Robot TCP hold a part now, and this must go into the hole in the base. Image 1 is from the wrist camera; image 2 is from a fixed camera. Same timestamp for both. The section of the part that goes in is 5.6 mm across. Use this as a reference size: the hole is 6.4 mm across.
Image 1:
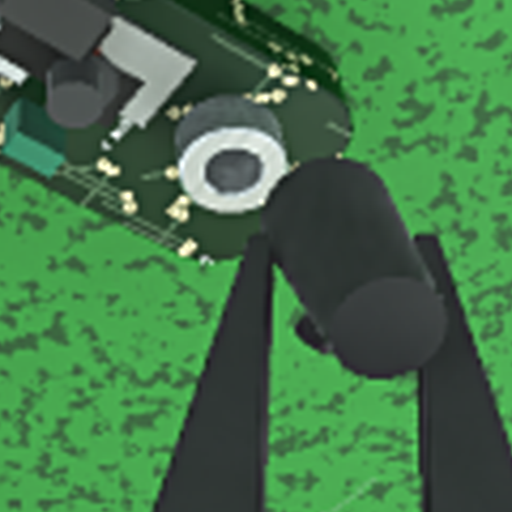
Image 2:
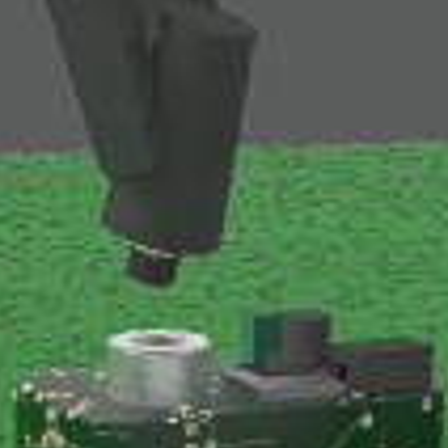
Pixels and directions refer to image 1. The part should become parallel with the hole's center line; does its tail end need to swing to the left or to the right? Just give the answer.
Left

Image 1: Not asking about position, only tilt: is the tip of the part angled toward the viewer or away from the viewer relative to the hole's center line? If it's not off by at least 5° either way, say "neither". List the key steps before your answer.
Tip at (315, 197)
20 mm back along its center line: (363, 283)
If it were straight, that would be at (349, 335)
The difference has a component of 41.4 px toward the viewer
At about 7.71 px/mm, that's 41.4 / 7.71 = 5.4 mm
Its tail end leans asin(5.4 / 20) = 16° that way, so its tip points away from the viewer
Answer: Away

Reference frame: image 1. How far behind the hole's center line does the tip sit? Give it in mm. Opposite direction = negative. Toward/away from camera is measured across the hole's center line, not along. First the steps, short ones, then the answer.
Image 1: tip at (315, 197), hole at (233, 173)
Image 2: tip at (149, 276), hole at (159, 340)
Let g be the gap along the axis, d the offset away from image 1's camera, and s the offset to the right in image 1
s ≈ 7.9 mm
In image 1 it looks 3.8 mm out along the axis: 0.63 g + 0.78 d - 0.04 s = 3.8
In image 2 it looks 6.8 mm out along the axis: 0.98 g + 0.07 d - 0.19 s = 6.8
Solving: g = 8.6 mm, d = -1.7 mm
Answer: -1.7
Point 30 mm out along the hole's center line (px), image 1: (266, 375)
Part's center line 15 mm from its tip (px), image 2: (181, 145)
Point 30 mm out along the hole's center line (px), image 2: (159, 68)
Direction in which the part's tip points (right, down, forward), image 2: [-0.25, 0.85, 0.46]
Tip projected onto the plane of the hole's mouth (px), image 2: (149, 354)
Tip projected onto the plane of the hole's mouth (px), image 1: (303, 147)

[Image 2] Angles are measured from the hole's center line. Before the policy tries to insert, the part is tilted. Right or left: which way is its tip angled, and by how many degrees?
Left, 13 degrees

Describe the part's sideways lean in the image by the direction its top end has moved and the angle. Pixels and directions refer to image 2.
Right, 13°

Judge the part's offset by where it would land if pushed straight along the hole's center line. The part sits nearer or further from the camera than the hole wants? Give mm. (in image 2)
Nearer, 8.0 mm.

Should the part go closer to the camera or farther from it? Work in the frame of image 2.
Farther

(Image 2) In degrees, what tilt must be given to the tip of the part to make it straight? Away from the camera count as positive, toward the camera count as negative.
-11°

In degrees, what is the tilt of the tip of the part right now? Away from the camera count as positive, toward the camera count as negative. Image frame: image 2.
+11°
